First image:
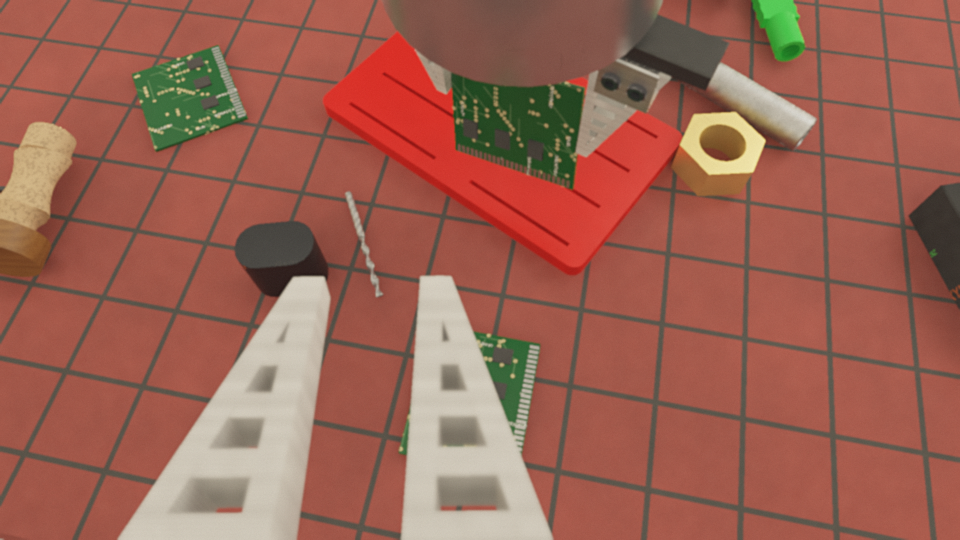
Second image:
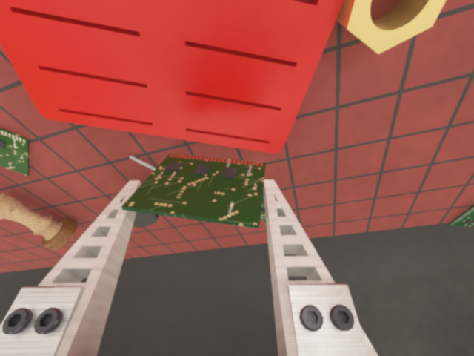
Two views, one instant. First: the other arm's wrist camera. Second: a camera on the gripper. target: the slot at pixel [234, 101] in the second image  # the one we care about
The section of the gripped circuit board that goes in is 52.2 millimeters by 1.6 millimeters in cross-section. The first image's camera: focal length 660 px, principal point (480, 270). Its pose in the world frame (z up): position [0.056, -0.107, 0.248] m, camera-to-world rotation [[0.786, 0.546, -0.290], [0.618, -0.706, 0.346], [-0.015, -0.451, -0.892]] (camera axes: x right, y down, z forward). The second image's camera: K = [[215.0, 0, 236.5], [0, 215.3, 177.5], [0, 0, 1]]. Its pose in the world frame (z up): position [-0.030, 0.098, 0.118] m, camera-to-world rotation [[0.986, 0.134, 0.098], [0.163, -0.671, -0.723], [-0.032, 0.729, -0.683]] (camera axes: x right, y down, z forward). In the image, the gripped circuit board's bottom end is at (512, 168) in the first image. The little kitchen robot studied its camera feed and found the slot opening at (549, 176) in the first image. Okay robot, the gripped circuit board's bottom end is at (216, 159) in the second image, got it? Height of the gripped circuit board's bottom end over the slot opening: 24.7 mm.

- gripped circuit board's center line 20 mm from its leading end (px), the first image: (513, 127)
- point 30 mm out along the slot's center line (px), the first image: (555, 132)
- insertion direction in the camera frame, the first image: [0.02, 0.45, 0.89]
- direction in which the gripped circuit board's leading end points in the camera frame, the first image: [0.02, 0.67, 0.75]
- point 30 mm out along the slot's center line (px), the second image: (231, 133)
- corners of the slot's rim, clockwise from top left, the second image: (186, 91), (281, 107), (280, 110), (186, 94)
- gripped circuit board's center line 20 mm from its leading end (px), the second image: (206, 180)
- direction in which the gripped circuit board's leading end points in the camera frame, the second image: [0.16, -0.55, 0.82]
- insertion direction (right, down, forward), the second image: [0.03, -0.73, 0.68]
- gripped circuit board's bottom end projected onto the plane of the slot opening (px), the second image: (220, 132)
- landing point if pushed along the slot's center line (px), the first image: (511, 202)
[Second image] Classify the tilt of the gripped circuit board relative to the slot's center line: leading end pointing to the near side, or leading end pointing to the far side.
far side
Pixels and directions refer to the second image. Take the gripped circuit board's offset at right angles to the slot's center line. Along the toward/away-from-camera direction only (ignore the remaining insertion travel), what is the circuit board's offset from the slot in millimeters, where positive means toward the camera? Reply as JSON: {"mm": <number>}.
{"mm": -21.1}
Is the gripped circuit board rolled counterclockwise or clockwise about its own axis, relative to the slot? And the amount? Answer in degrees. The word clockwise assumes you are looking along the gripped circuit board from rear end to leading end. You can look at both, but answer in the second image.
counterclockwise, 9.3°
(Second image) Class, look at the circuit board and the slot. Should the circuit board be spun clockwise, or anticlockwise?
clockwise
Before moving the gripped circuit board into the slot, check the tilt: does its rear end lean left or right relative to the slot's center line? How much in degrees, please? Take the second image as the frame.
left, 9.1°
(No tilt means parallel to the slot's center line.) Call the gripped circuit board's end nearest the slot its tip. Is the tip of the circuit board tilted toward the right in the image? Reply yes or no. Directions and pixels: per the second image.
yes
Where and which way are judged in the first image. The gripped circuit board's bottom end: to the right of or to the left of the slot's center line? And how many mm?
left, 15.6 mm
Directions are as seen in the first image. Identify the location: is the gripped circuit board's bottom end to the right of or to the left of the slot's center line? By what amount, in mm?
left, 15.6 mm
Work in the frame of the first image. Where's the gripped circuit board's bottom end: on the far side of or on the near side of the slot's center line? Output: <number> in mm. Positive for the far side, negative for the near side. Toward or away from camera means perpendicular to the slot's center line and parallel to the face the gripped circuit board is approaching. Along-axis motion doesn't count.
-15.4
